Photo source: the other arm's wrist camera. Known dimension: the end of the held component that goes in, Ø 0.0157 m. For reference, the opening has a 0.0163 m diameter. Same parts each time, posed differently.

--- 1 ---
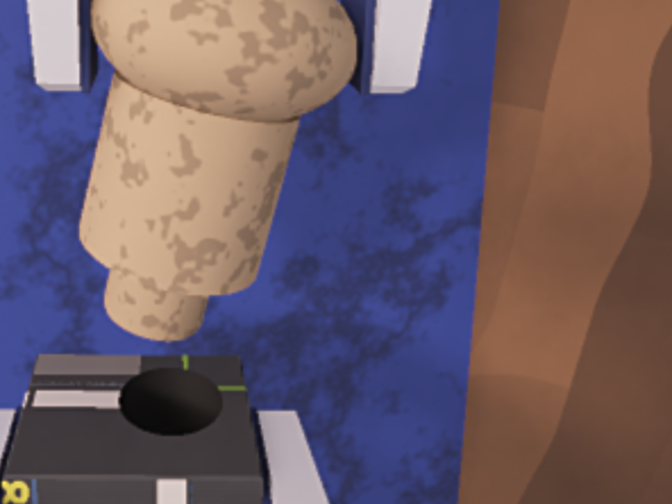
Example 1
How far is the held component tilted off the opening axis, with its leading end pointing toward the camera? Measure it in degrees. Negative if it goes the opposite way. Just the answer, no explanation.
1

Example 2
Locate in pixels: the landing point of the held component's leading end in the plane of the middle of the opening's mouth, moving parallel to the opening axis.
[151, 386]

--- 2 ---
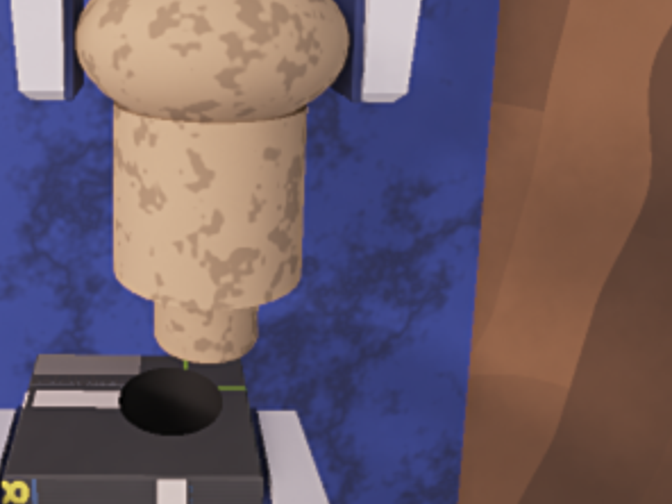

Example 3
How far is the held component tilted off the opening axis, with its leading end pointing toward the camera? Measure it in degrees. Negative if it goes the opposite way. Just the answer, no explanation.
3

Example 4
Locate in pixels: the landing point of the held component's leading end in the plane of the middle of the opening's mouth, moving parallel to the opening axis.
[204, 399]

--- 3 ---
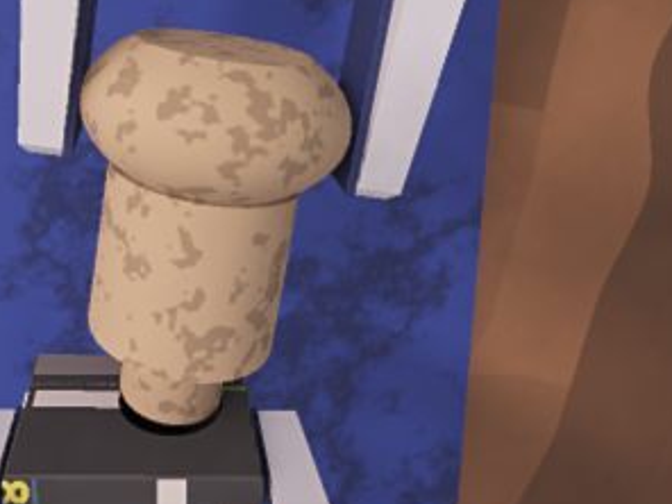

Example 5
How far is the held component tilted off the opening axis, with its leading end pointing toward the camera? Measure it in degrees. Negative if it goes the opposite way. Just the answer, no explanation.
1

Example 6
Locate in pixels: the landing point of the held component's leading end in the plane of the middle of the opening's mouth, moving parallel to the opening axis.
[169, 399]

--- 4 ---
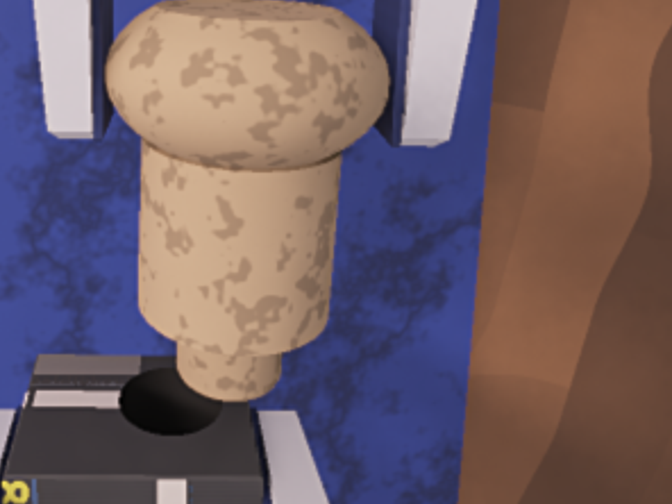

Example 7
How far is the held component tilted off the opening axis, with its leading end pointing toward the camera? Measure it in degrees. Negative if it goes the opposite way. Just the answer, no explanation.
0

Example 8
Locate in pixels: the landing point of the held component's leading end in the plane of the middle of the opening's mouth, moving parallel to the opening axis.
[227, 407]

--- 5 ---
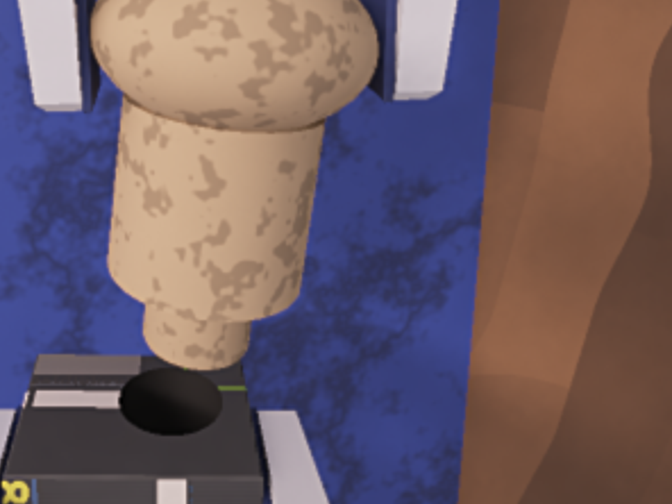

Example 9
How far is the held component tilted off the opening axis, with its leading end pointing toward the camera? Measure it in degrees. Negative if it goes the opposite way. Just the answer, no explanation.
0

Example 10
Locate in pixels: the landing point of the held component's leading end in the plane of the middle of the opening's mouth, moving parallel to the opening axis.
[193, 411]
